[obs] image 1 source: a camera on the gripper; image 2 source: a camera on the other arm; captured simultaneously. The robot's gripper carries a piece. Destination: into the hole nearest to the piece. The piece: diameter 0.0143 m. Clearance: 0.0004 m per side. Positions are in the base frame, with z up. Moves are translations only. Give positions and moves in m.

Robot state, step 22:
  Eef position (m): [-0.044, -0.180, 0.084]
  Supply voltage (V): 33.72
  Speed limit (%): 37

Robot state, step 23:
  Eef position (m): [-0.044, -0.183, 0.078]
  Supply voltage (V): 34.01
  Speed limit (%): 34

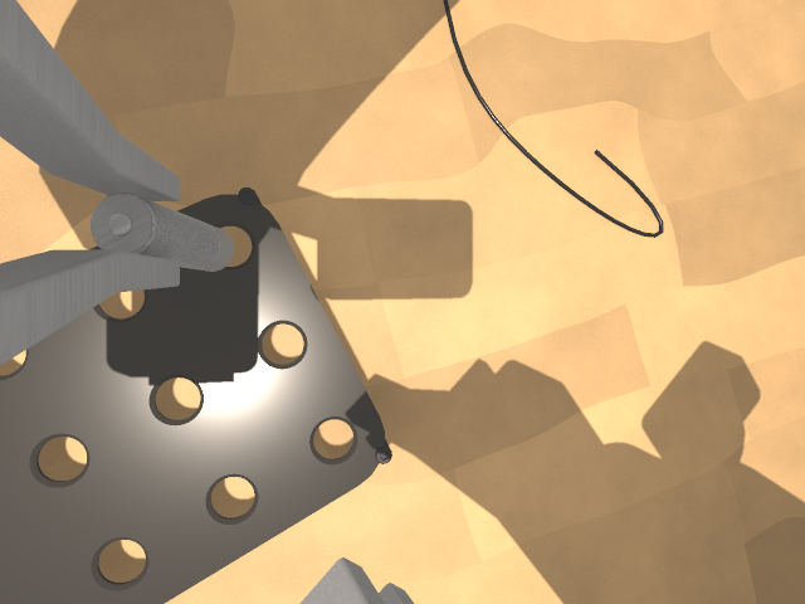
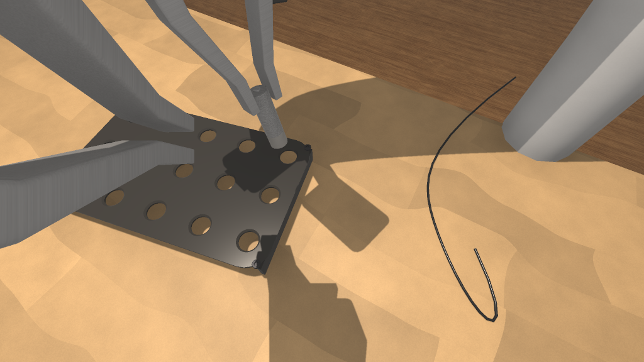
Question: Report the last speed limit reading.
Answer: 34%
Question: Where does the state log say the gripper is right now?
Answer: [-0.044, -0.183, 0.078]
